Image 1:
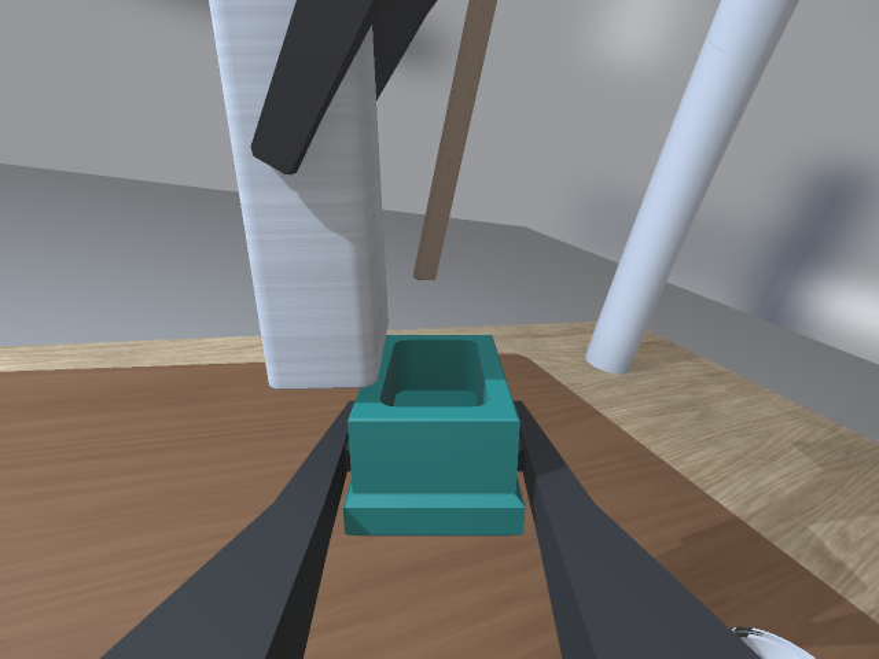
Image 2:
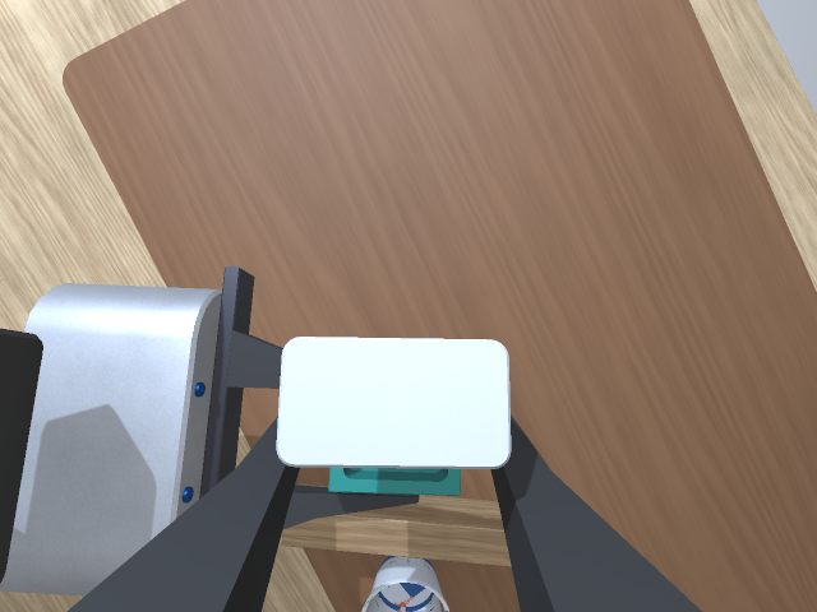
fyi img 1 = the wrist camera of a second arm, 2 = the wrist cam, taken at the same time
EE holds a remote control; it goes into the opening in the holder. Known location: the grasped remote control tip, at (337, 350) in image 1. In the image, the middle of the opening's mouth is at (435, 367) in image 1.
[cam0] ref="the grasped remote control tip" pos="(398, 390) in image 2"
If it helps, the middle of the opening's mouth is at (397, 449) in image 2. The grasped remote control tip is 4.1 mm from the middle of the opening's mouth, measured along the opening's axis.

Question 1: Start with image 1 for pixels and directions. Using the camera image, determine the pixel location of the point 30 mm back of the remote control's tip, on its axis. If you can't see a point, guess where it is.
(322, 199)
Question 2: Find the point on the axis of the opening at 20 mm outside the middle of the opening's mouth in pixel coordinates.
(434, 273)
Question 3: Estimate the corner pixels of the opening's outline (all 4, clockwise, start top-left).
(395, 340), (476, 340), (490, 406), (377, 406)
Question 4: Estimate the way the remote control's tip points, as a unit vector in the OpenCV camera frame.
[0.01, 0.93, 0.36]
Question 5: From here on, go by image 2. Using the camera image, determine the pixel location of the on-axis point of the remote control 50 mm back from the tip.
(397, 394)
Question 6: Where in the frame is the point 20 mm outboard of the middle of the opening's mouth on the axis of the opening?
(399, 461)
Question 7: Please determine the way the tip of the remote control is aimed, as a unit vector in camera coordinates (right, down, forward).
[-0.02, 0.17, 0.99]
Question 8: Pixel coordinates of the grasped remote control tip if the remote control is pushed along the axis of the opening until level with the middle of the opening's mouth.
(398, 389)
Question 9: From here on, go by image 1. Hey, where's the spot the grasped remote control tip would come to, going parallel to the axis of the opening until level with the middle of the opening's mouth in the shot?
(338, 369)
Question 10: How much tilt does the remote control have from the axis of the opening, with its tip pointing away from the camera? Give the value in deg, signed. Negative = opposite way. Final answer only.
+3
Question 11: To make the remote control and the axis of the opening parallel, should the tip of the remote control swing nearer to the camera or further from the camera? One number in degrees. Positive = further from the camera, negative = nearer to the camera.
-3
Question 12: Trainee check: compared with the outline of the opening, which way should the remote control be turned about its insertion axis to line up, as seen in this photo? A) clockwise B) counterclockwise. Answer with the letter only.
A
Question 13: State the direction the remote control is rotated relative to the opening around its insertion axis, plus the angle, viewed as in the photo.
counterclockwise, 2°
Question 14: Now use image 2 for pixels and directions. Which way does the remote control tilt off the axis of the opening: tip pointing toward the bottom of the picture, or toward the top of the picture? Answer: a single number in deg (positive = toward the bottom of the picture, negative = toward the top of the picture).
+1
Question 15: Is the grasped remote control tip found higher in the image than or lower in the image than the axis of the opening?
Higher
